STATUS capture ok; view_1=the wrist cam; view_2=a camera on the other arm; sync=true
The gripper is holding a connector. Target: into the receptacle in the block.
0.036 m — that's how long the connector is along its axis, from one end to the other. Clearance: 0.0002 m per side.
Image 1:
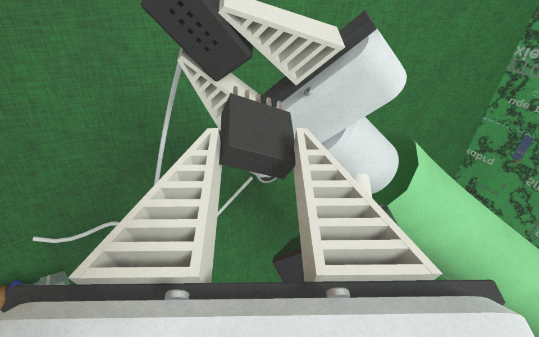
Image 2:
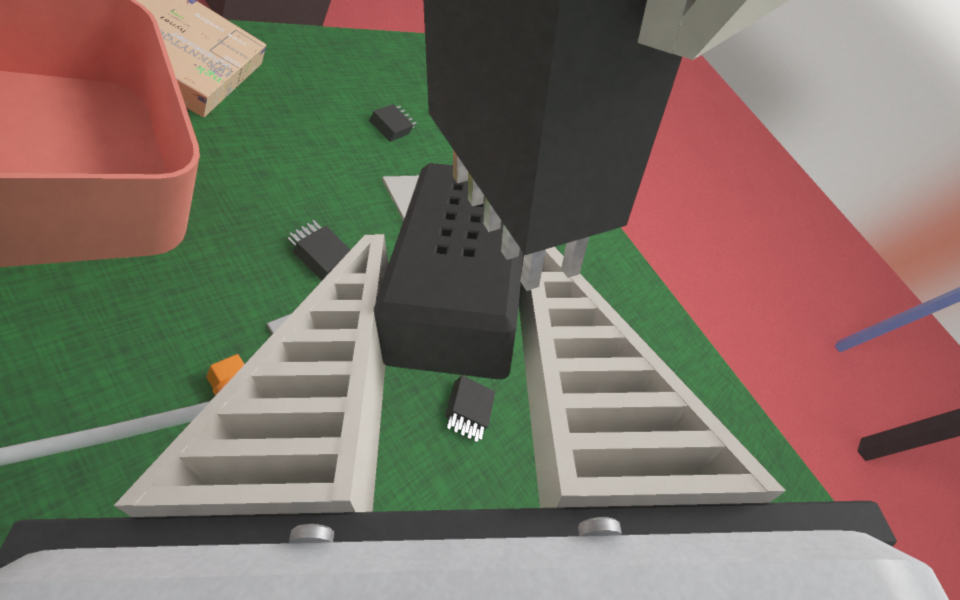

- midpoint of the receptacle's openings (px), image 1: (194, 28)
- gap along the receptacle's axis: 25 mm
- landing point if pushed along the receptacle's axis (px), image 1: (255, 68)
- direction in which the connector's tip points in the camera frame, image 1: [-0.05, -0.79, 0.61]
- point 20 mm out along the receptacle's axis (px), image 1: (187, 52)
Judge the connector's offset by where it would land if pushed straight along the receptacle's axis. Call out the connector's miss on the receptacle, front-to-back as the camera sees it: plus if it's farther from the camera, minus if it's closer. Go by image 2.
-32 mm
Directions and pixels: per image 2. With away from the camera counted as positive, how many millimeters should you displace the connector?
32 mm
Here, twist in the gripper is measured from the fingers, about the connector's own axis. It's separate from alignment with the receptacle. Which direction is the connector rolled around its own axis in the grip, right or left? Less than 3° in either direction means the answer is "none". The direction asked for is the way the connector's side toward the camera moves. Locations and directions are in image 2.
left
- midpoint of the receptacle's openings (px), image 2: (462, 216)
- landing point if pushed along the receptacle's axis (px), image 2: (498, 344)
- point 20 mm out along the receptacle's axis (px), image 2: (463, 124)
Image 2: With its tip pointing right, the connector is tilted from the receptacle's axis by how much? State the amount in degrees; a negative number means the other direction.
0
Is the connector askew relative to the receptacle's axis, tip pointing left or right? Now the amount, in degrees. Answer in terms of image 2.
0°
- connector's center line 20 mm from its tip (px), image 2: (527, 58)
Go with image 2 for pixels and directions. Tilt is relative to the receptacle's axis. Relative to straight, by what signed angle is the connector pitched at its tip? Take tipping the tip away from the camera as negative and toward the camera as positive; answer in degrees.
-3°
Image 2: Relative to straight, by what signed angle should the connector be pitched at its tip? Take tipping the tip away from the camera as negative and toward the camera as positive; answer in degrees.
+3°
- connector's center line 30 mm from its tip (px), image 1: (258, 152)
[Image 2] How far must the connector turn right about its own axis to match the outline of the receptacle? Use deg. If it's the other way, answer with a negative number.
-30
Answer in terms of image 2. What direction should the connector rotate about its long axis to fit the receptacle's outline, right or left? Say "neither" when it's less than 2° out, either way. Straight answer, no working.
left
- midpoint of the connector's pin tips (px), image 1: (255, 99)
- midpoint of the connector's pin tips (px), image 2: (510, 221)
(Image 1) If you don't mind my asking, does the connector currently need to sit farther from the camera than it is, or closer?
closer
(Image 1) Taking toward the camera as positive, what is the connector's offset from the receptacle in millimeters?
-14 mm
